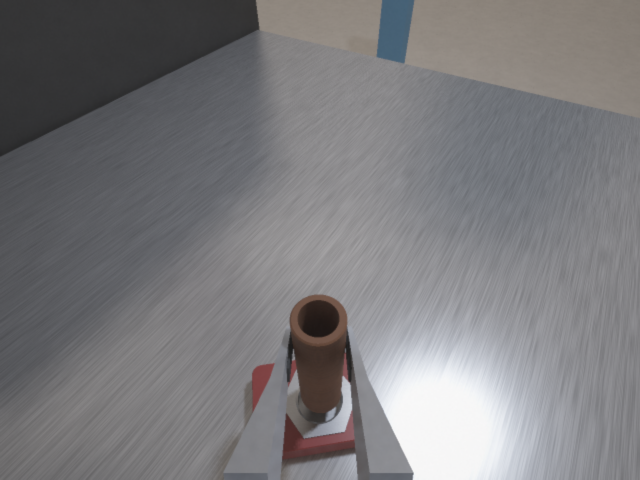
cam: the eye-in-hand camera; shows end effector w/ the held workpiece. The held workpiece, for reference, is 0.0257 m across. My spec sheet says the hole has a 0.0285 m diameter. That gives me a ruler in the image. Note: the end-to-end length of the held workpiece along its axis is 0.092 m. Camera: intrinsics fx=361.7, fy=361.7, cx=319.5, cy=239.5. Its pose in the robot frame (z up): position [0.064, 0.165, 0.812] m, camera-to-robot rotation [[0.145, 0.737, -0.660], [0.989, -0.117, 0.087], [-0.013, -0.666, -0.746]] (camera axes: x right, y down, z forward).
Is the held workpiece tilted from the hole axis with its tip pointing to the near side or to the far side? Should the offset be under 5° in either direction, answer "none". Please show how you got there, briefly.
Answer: If it were straight, the held workpiece would be seen about 19° from end-on
It's seen about 19° from end-on
Its rear end leans 19 - 19 = 0°
Answer: none
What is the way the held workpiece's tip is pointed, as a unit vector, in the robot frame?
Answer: [0.00, 0.00, -1.00]
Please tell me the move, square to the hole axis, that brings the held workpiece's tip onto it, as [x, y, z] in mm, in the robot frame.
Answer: [-0.2, -1.2, 0.0]
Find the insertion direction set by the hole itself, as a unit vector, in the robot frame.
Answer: [0.00, 0.00, -1.00]
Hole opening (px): (319, 398)
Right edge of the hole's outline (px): (340, 397)
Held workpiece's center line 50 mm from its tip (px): (319, 357)
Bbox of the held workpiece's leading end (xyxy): [300, 371, 341, 413]
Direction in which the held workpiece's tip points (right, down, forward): [0.01, 0.67, 0.75]
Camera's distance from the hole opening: 25.9 cm
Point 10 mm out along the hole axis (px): (319, 393)
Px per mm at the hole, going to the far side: 1.6
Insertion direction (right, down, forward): [0.01, 0.67, 0.75]
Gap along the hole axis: 12.9 mm
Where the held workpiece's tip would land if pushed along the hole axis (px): (321, 398)
